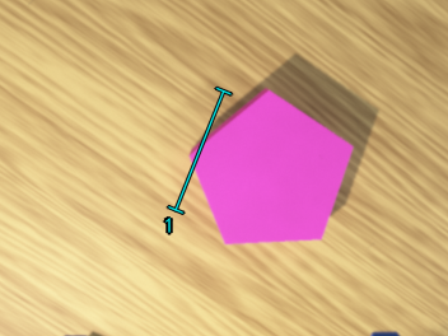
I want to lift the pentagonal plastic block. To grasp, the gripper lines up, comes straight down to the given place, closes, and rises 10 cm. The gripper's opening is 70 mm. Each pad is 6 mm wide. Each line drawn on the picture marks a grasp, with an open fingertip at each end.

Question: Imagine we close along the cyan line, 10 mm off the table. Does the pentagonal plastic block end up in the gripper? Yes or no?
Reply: No
